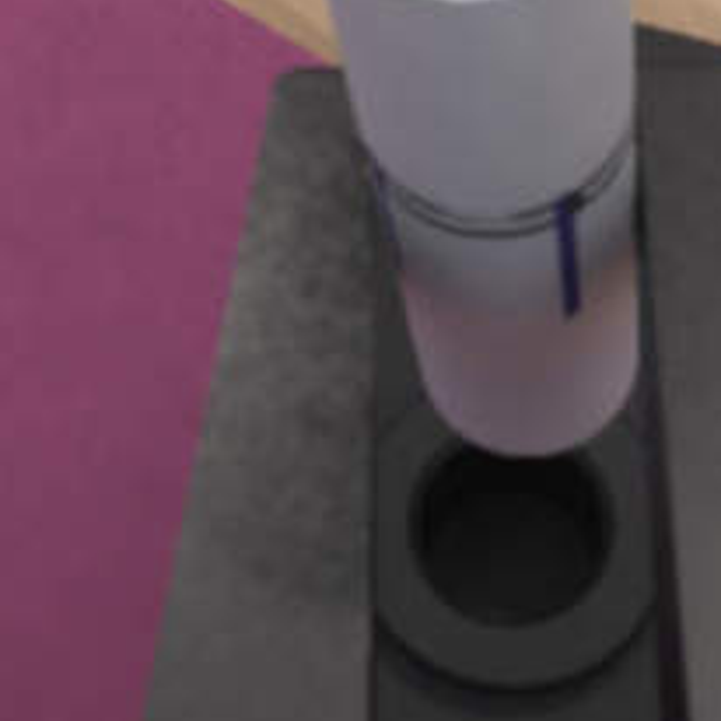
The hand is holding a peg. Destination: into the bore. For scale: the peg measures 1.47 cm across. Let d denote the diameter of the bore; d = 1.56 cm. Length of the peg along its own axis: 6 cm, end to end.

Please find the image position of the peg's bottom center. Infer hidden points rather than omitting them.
(528, 349)
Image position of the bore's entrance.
(510, 521)
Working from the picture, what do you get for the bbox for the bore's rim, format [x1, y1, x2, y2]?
[417, 430, 604, 616]
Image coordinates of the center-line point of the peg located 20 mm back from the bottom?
(512, 227)
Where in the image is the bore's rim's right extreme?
(604, 524)
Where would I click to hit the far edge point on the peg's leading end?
(530, 249)
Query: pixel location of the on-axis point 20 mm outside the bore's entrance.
(511, 443)
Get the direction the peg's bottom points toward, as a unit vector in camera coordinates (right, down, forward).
[0.08, 0.53, 0.84]
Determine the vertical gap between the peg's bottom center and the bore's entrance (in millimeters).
38.4
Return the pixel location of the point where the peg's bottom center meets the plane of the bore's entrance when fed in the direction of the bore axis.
(523, 516)
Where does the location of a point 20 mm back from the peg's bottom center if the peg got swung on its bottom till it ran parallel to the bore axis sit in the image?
(532, 228)
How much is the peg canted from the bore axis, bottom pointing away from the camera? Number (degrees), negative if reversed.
0
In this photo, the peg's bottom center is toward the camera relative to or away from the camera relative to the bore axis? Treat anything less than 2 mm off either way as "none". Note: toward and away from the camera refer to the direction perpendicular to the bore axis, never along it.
none
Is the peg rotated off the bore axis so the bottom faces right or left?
right
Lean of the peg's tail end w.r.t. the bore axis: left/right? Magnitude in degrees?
3° left
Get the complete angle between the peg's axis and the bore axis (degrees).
3
